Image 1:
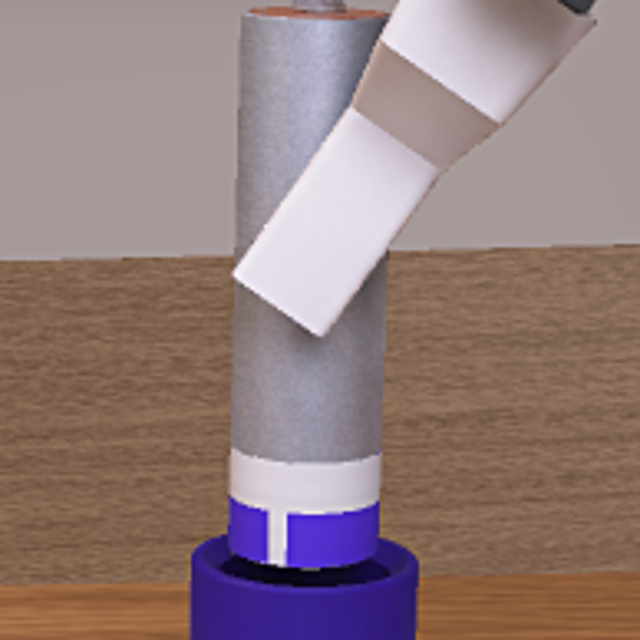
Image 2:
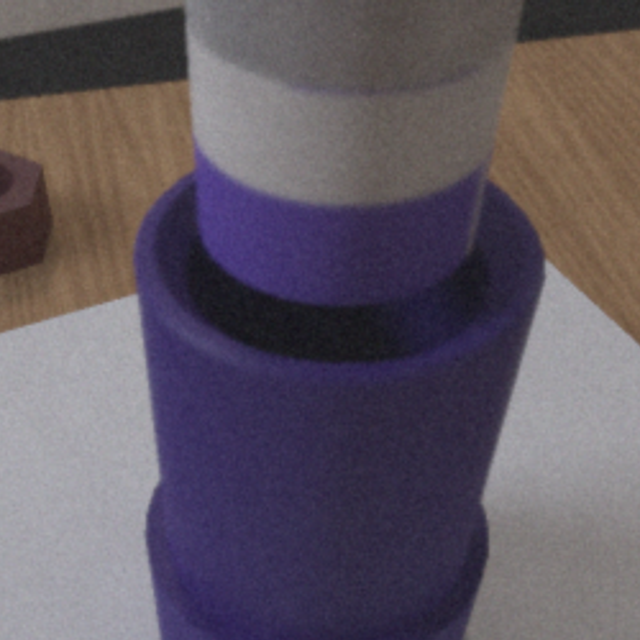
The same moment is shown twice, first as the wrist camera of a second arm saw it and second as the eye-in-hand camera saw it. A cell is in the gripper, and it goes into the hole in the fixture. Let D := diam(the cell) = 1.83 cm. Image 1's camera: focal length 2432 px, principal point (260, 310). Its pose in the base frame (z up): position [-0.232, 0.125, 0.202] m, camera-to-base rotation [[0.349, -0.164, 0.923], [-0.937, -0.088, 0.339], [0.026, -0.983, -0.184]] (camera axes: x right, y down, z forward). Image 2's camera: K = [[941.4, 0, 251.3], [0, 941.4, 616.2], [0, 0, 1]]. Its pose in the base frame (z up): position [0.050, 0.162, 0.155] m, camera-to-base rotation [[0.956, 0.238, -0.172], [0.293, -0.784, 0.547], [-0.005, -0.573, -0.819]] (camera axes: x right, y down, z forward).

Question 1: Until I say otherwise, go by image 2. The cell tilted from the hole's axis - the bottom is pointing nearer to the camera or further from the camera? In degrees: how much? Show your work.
If it were straight, the cell would be seen about 58° from end-on
It's seen about 58° from end-on
Its top leans 58 - 58 = 0°
Answer: 0 degrees
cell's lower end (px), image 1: (303, 548)
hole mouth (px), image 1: (305, 556)
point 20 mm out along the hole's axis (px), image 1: (309, 396)
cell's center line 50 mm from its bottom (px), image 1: (315, 139)
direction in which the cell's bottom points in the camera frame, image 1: [-0.03, 0.98, 0.19]
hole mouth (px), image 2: (338, 241)
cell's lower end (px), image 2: (336, 223)
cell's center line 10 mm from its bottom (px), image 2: (347, 66)
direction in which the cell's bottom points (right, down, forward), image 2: [0.01, 0.57, 0.82]
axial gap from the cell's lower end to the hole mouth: 1.1 mm
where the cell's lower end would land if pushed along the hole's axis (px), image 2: (335, 238)
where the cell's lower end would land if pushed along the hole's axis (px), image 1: (302, 557)
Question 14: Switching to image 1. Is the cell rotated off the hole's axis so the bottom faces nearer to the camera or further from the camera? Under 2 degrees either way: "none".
none
